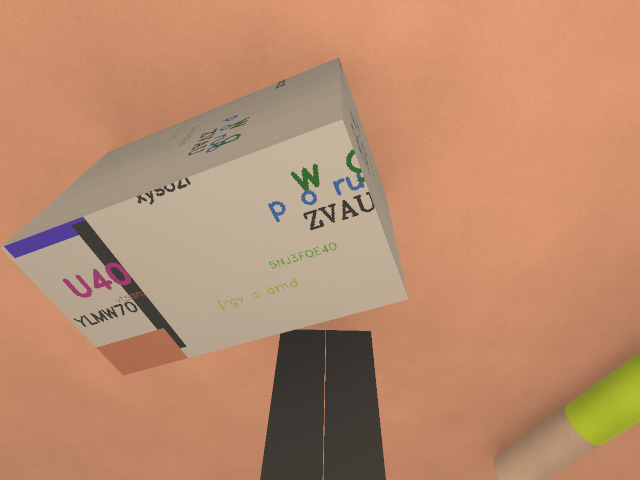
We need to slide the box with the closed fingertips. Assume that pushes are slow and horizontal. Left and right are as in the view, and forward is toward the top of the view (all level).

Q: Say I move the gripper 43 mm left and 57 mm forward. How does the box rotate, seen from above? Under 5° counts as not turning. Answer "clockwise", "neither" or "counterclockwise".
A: clockwise
